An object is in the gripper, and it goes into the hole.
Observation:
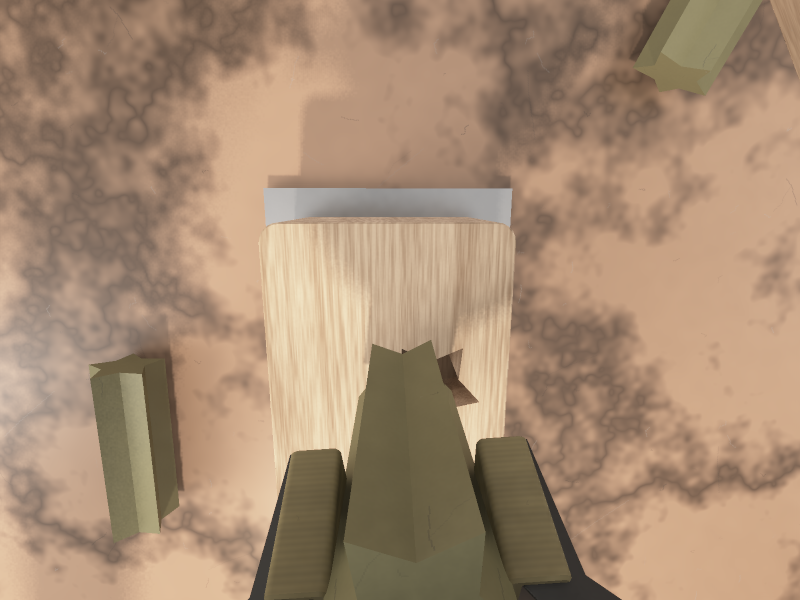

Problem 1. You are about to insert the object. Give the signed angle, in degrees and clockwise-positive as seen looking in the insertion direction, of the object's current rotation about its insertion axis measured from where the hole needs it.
-4°

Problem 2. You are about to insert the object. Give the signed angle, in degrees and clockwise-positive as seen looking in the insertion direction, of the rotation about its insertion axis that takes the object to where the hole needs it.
+4°

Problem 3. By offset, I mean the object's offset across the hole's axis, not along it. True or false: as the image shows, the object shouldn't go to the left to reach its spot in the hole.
True

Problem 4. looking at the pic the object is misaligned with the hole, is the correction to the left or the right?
to the right

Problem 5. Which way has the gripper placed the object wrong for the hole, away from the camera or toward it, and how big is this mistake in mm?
Toward the camera, 8.3 mm.
